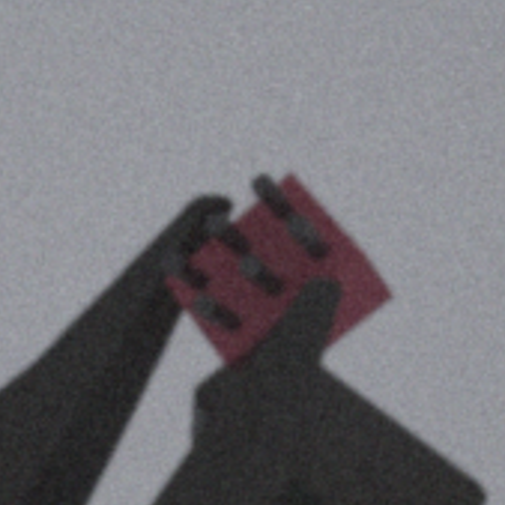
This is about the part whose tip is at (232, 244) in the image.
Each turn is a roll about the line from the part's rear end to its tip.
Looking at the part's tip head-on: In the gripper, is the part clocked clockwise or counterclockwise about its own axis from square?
clockwise
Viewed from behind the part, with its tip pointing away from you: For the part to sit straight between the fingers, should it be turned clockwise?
yes
